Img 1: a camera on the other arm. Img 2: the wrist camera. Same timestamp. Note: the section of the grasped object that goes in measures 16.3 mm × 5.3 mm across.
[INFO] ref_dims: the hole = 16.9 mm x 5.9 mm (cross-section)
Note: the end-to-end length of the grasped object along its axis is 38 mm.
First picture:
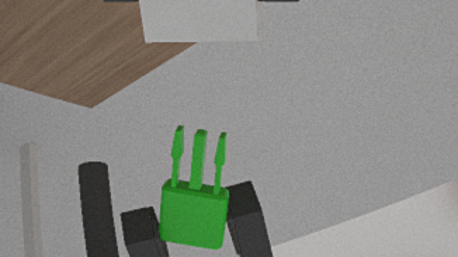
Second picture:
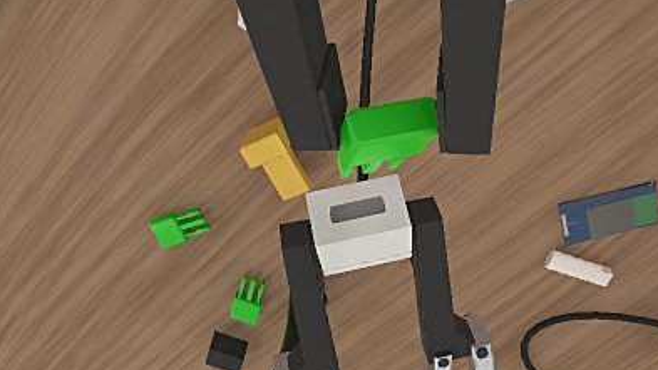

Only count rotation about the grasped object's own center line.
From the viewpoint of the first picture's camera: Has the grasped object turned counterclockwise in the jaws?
No
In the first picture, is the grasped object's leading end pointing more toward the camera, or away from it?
Toward
